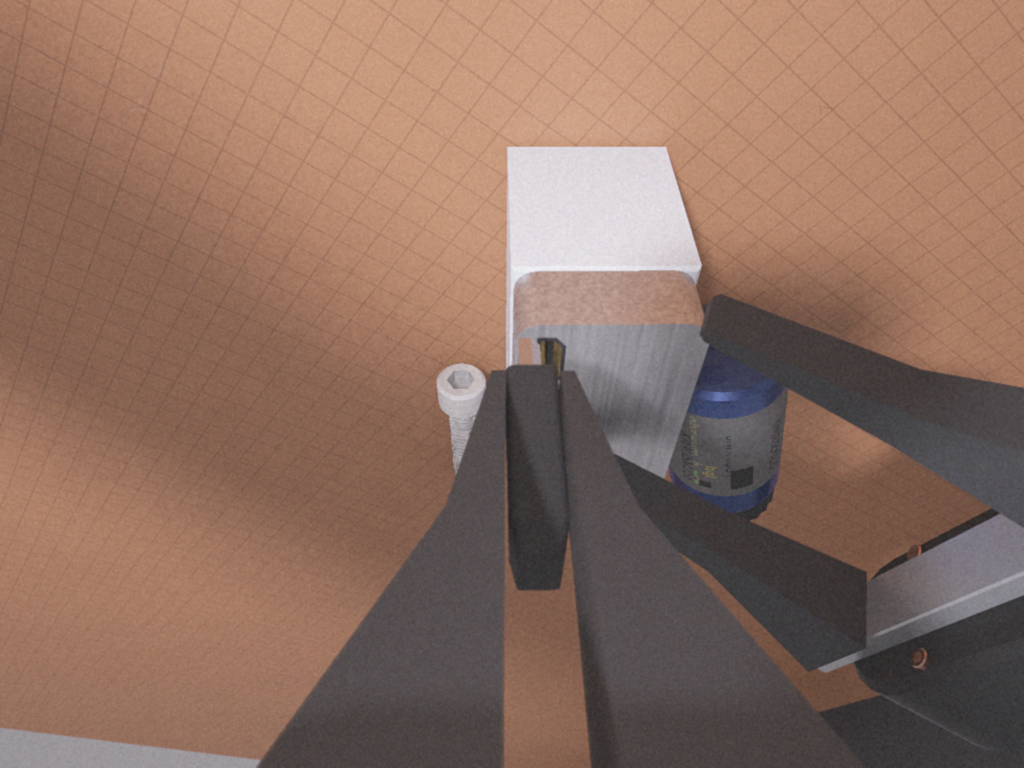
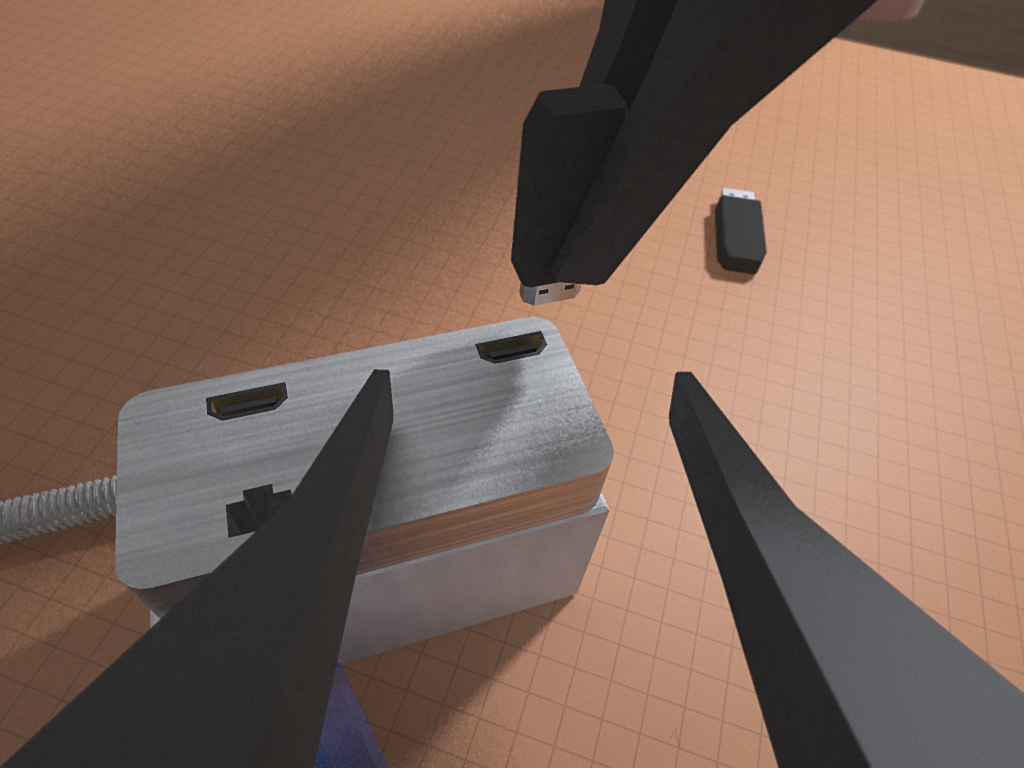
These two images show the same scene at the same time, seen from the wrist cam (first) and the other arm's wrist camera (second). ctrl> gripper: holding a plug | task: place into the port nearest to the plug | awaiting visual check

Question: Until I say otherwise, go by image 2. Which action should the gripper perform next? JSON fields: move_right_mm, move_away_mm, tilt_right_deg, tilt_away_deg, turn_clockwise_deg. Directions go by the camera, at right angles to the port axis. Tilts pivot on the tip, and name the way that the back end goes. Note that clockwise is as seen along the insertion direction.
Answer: {"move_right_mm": -7.1, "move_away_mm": -9.6, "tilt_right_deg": 0, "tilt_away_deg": 0, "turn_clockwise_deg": 0}
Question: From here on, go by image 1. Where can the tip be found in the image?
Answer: [528, 360]
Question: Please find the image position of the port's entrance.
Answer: [550, 361]
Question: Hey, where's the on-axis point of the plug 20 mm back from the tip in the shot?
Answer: [532, 435]
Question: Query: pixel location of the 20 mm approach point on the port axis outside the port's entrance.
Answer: [555, 430]
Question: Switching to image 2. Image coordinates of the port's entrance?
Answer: [512, 348]
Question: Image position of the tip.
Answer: [551, 295]
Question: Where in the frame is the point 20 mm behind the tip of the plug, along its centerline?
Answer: [562, 227]
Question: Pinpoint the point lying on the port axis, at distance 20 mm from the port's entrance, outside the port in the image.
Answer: [519, 286]
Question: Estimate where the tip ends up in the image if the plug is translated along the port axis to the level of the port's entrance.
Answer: [546, 321]
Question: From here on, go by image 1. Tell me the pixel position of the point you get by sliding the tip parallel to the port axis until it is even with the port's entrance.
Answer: [526, 330]
